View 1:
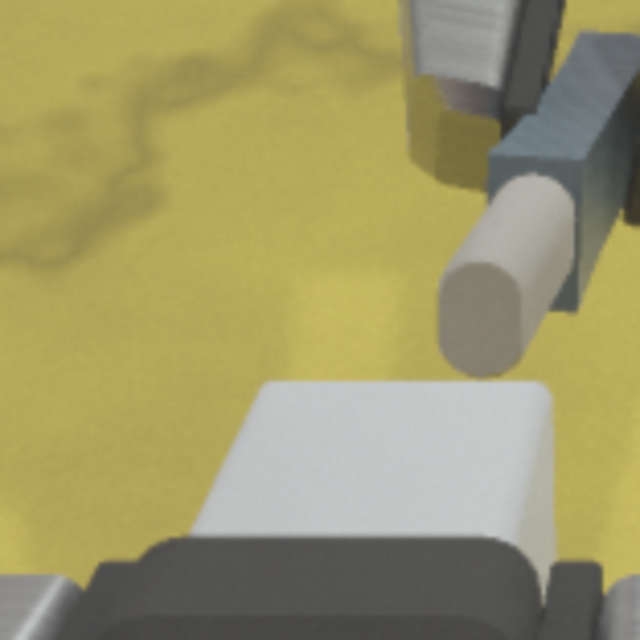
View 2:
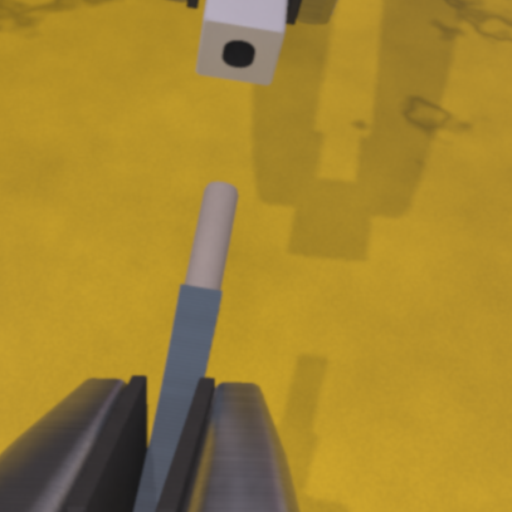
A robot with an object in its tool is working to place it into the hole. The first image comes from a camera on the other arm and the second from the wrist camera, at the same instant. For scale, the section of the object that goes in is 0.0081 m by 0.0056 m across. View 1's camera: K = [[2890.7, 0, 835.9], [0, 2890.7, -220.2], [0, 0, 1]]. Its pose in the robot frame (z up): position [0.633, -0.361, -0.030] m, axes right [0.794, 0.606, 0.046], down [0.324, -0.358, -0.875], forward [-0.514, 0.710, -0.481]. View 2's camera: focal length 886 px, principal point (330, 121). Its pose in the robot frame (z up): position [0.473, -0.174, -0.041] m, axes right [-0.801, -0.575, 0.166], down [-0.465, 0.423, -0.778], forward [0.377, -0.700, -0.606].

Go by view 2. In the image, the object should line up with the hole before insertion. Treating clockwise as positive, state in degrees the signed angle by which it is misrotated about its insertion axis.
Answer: -3°
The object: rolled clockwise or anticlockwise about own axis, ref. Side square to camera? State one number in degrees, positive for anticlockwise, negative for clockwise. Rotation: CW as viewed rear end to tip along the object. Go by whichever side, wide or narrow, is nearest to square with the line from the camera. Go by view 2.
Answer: 2
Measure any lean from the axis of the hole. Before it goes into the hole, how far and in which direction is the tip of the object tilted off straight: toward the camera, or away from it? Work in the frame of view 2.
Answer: 4° toward the camera
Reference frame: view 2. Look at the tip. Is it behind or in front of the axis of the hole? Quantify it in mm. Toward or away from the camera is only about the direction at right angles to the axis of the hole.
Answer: 0.0 mm
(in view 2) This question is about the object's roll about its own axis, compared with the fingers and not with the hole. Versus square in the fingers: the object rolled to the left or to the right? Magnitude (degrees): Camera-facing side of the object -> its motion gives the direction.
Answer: right, 8°
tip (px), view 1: (480, 319)
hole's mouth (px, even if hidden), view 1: (409, 537)
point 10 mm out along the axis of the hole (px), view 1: (436, 454)
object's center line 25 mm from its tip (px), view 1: (548, 208)
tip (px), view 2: (221, 191)
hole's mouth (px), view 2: (238, 54)
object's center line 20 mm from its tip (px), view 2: (198, 306)
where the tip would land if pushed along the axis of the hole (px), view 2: (238, 54)
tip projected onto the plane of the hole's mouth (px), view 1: (409, 537)
